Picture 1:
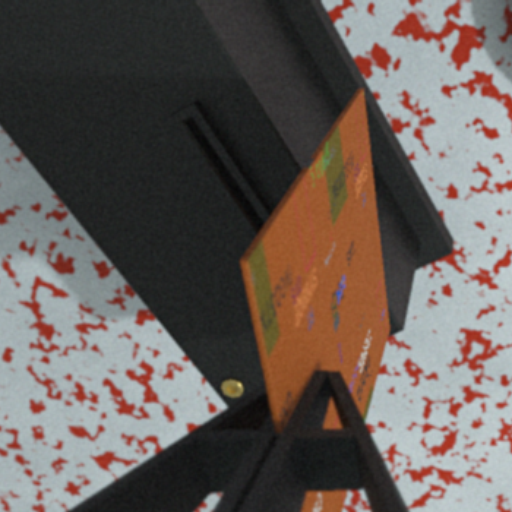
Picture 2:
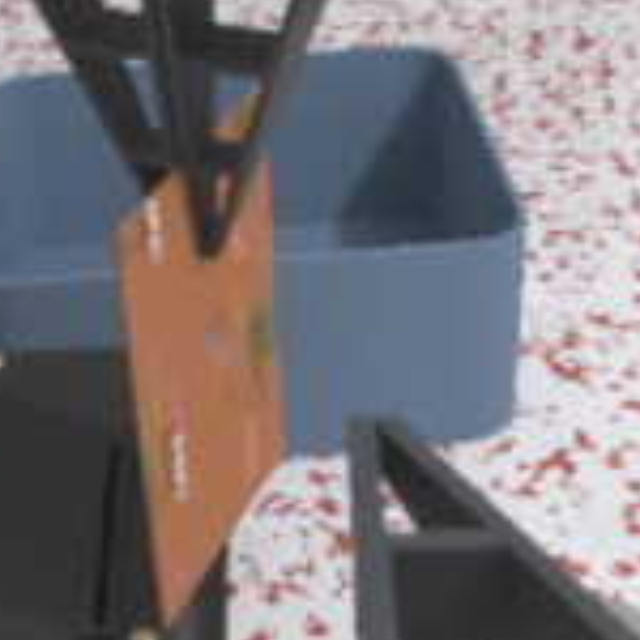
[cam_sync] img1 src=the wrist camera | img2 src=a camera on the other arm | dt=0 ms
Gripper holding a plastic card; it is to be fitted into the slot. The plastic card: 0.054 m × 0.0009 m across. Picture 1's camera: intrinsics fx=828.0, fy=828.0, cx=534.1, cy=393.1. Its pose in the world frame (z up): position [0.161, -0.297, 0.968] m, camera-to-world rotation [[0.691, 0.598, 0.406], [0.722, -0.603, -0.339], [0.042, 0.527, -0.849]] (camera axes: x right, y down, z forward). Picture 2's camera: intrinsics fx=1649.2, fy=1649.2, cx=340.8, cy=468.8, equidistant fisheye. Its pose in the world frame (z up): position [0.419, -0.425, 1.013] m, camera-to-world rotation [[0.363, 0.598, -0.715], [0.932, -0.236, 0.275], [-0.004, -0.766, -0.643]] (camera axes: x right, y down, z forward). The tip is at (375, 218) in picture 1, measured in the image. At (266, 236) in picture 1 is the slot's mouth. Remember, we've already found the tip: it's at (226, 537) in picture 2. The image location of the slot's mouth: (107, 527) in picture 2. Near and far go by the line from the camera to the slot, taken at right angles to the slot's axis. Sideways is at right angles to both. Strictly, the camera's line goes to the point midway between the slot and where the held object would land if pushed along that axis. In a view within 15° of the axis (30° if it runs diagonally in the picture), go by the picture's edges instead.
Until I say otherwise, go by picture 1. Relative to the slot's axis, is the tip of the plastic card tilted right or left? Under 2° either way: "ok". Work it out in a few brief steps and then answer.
Tip at (375, 218)
50 mm back along its center line: (334, 326)
If it were straight, that would be at (339, 323)
The difference has a component of 3.0 px left
At about 6.25 px/mm, that's 3.0 / 6.25 = 0.5 mm
Its tail end leans asin(0.5 / 50) = 1° that way, so its tip points right
=> ok
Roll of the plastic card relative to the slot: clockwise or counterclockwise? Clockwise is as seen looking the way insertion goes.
Clockwise
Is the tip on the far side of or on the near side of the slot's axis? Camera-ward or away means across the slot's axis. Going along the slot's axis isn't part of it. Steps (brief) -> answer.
Picture 1: tip at (375, 218), slot at (266, 236)
Picture 2: tip at (226, 537), slot at (107, 527)
Let g be the gap along the axis, d the offset away from picture 1's camera, and s the offset to the right in picture 1
s ≈ 18.6 mm
In picture 1 it looks -15.9 mm out along the axis: 0.43 g + 0.9 d - 0.1 s = -15.9
In picture 2 it looks -5.0 mm out along the axis: 0.75 g - 0.28 d - 0.6 s = -5.0
Solving: g = 2.0 mm, d = -16.6 mm
=> Near side
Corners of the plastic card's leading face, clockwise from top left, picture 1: (359, 95), (364, 94), (389, 323), (385, 323)
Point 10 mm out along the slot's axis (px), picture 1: (255, 254)
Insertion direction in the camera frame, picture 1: [-0.04, -0.53, 0.85]
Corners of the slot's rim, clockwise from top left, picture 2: (111, 443), (119, 443), (104, 622), (94, 623)
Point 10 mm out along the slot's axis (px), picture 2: (102, 490)
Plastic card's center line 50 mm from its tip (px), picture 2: (207, 330)
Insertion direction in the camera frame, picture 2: [0.00, 0.77, 0.64]
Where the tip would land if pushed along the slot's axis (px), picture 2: (227, 545)
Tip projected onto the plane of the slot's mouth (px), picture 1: (376, 215)
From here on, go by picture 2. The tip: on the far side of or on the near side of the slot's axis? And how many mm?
Near side, 8.7 mm
